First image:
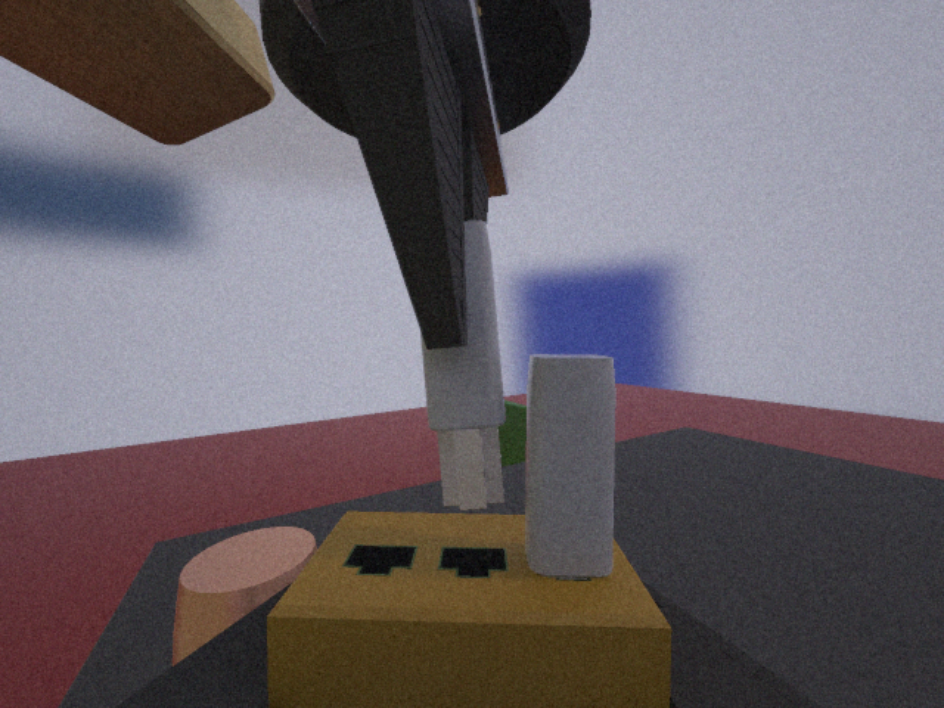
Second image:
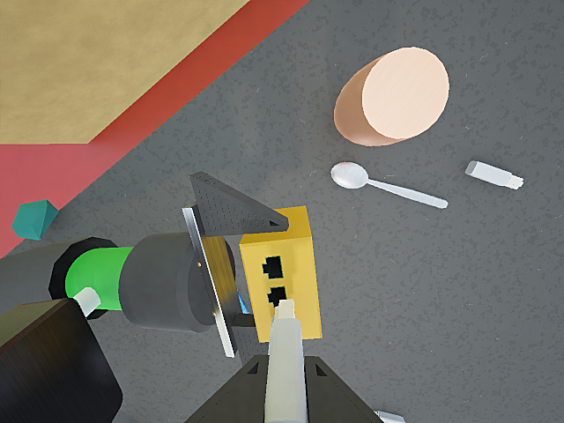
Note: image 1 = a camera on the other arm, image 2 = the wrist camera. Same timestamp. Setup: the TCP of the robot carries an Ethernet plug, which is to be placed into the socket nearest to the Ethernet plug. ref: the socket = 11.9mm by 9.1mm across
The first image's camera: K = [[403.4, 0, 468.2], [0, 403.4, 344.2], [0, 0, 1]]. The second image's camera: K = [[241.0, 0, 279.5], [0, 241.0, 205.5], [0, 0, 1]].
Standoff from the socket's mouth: 9.6 mm
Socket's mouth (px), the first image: (473, 558)
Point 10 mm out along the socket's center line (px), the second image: (278, 311)
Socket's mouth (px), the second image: (279, 297)
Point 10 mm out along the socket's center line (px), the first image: (473, 506)
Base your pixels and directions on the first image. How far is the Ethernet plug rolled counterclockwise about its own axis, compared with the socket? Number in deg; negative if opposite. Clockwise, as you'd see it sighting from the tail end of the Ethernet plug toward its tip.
-2
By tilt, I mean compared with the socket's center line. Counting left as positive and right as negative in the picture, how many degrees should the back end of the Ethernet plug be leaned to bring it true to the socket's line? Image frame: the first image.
-5°
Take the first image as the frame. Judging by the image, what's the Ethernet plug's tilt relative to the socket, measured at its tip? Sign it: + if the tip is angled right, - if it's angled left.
5°
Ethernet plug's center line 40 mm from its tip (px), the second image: (287, 391)
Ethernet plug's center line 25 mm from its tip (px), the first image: (463, 373)
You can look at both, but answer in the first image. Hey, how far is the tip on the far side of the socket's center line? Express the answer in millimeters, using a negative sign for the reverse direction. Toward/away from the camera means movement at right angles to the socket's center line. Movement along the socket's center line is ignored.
4.5
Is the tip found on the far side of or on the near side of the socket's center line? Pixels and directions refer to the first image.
Far side
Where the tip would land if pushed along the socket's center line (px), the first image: (474, 545)
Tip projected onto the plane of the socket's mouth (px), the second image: (287, 296)
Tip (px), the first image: (474, 498)
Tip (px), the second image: (287, 310)
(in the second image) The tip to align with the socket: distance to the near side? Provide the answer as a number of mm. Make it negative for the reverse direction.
-0.6
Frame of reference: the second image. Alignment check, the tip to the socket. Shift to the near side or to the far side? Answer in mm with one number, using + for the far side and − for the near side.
0.6
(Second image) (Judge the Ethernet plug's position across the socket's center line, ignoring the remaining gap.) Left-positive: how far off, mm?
-4.4 mm
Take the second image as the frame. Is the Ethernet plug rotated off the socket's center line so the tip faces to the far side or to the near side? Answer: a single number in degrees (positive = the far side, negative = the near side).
6
